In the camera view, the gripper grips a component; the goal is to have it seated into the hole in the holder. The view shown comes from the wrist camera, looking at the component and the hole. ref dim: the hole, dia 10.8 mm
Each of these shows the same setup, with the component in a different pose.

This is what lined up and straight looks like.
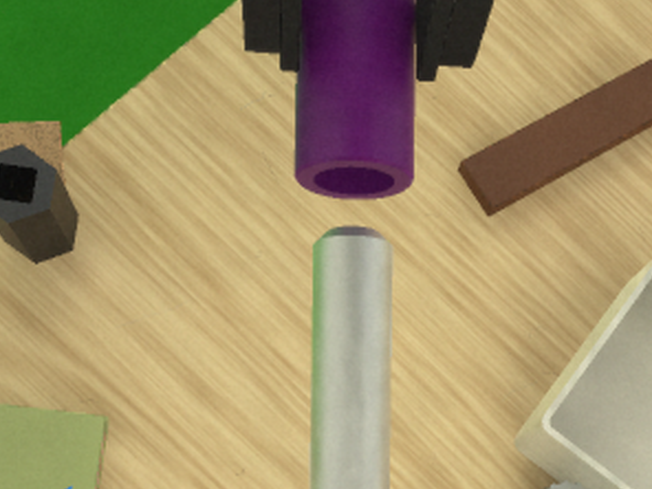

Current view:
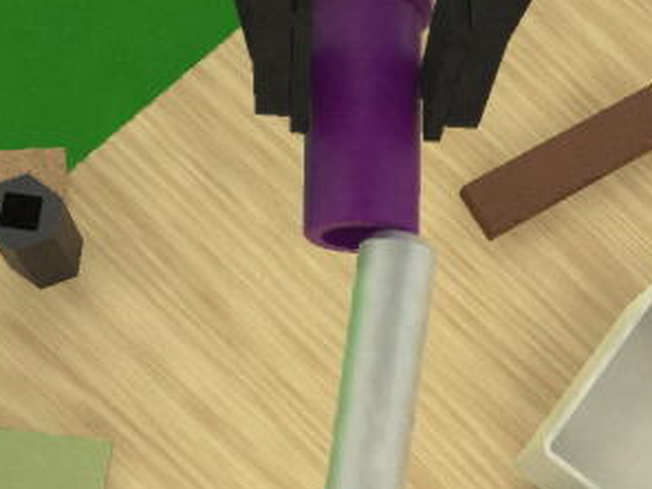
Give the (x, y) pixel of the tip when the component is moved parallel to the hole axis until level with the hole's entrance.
(400, 234)

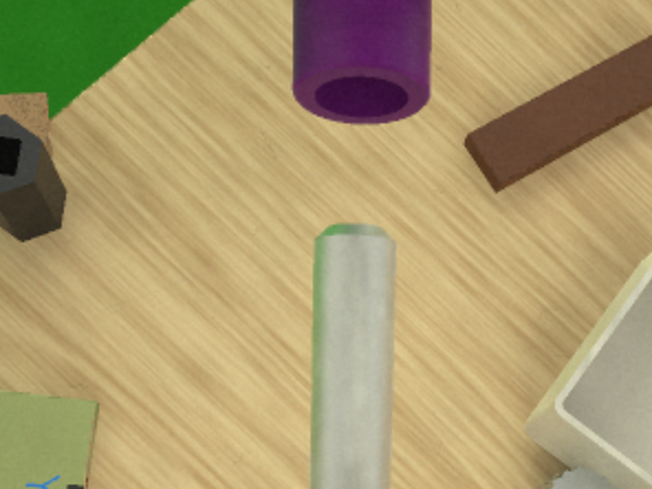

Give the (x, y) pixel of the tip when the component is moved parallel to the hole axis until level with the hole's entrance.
(356, 137)

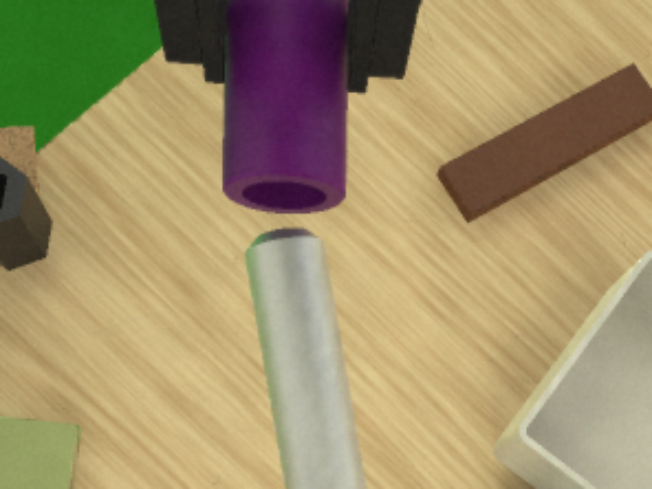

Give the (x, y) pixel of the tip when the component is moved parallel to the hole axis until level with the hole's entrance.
(282, 201)

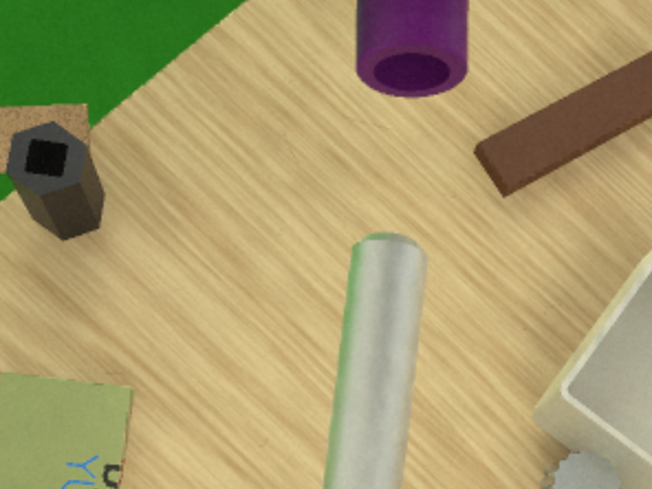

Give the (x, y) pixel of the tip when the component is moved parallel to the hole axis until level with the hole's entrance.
(393, 63)

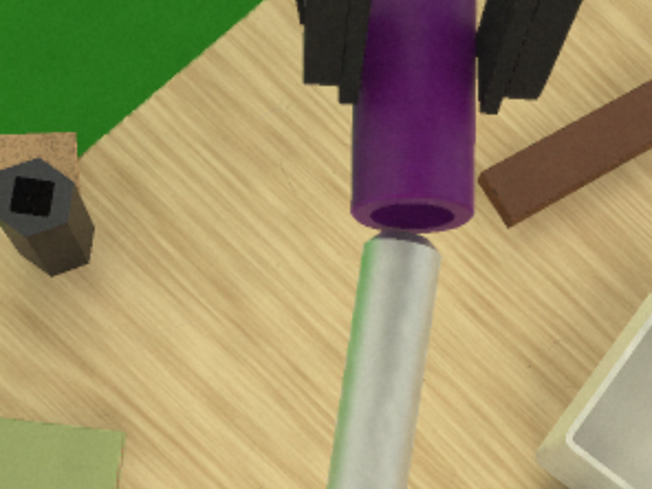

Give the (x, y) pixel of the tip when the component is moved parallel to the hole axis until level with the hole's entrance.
(404, 227)

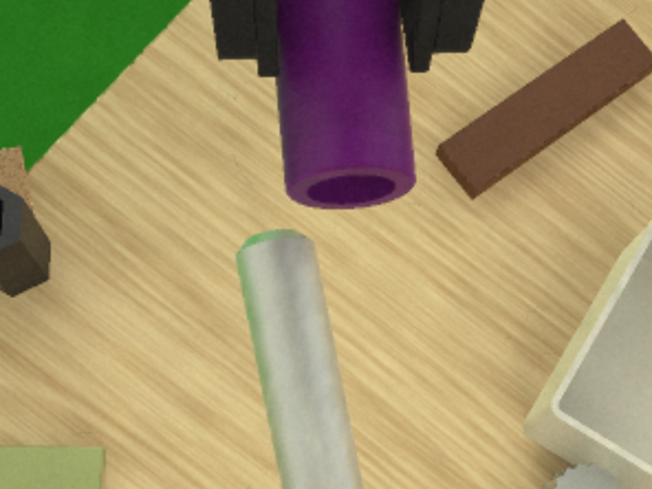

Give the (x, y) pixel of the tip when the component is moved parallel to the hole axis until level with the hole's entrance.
(270, 219)

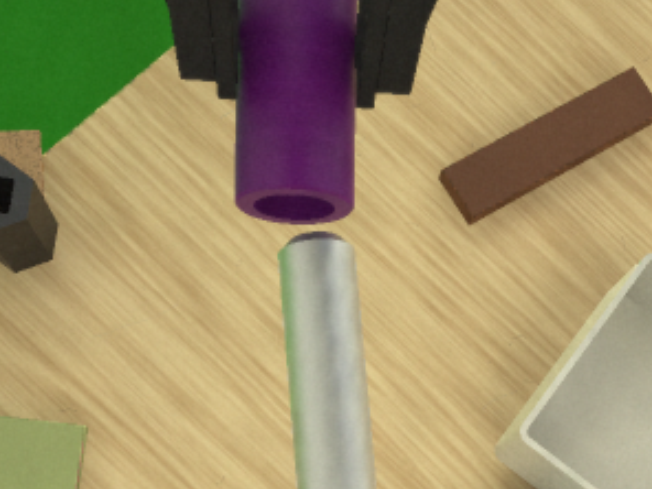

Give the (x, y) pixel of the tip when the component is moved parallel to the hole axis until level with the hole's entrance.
(315, 216)
